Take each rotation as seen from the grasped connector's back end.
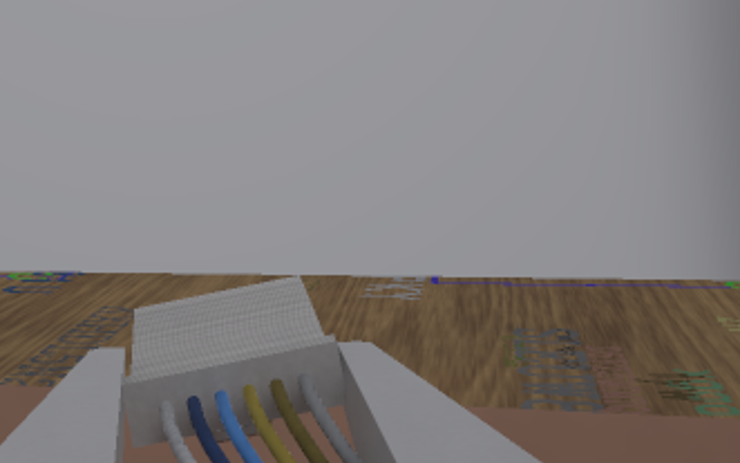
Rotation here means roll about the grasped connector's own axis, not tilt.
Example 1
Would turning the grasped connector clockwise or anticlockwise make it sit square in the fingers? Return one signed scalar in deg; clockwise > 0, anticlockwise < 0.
+10
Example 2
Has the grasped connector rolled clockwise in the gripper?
no
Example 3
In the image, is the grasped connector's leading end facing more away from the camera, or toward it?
away
